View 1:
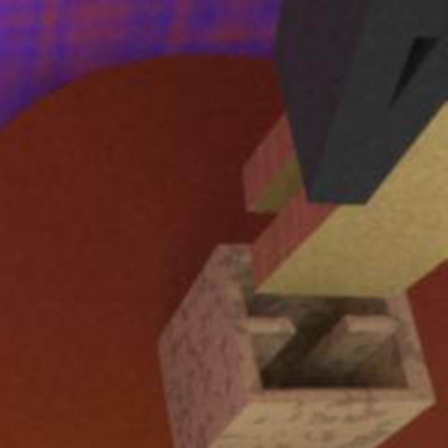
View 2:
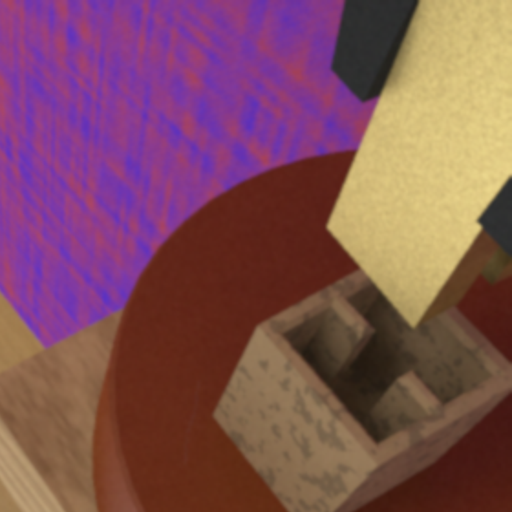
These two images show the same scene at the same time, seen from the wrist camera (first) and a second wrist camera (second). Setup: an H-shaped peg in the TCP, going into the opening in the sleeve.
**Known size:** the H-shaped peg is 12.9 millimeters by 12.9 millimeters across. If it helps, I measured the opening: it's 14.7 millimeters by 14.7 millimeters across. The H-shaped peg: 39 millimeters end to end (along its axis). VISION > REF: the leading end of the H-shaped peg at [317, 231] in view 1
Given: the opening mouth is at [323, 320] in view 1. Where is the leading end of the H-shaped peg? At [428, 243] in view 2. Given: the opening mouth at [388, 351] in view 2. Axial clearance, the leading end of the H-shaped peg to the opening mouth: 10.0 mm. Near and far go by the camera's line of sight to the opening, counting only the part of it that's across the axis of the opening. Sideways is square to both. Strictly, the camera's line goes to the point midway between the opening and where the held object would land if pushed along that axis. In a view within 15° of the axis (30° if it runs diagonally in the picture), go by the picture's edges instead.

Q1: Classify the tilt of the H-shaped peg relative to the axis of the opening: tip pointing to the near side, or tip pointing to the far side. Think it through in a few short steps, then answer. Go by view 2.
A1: If it were straight, the H-shaped peg would be seen about 43° from end-on
It's seen about 36° from end-on
Its tail end leans 43 - 36 = 7° to the near side, so its tip points to the far side
Answer: far side
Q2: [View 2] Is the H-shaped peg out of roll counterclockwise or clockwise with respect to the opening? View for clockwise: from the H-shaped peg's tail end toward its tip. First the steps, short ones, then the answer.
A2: Across its tip, its midline runs from [384, 195] to [474, 294]
Matched to the opening, that would run from [381, 197] to [477, 293]
So it's rolled about 3° clockwise
Answer: clockwise
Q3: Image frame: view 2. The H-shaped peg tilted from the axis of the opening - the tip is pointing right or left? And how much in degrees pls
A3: 2° right
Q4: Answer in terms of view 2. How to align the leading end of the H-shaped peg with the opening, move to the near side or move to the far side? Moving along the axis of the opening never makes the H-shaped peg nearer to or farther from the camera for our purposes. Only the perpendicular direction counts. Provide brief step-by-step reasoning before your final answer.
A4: View 2: tip at [428, 243], opening at [388, 351]
View 1: tip at [317, 231], opening at [323, 320]
Let g be the gap along the axis, d the offset away from view 2's camera, and s the offset to the right in view 2
s ≈ -2.9 mm
In view 2 it looks 10.0 mm out along the axis: 0.6 g + 0.8 d + 0.02 s = 10.0
In view 1 it looks -5.8 mm across the axis (right is positive): -0.92 d + 0.4 s = -5.8
Solving: g = 10.0 mm, d = 5.0 mm
Answer: near side
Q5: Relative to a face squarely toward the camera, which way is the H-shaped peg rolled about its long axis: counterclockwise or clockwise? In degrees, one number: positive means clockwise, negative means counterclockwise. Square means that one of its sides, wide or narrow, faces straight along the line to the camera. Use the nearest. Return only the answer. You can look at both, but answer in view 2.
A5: 28
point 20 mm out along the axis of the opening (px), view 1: [436, 196]
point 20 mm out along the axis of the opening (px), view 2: [483, 227]
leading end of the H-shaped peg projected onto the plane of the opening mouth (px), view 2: [386, 303]
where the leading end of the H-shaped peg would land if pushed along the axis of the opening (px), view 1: [272, 289]
